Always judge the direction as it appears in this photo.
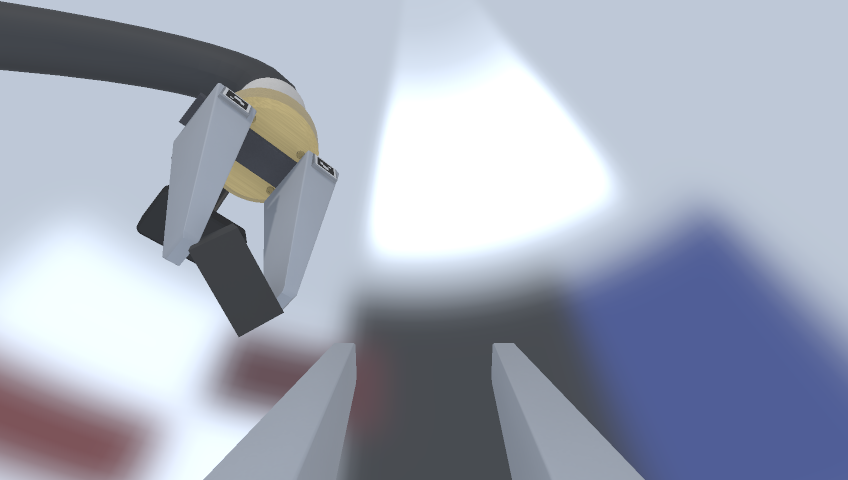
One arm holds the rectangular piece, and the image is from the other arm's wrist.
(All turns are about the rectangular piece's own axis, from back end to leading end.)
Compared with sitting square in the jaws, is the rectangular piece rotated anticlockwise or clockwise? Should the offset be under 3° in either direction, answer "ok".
Clockwise
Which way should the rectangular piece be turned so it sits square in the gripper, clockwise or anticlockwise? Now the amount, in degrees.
Anticlockwise, 30°
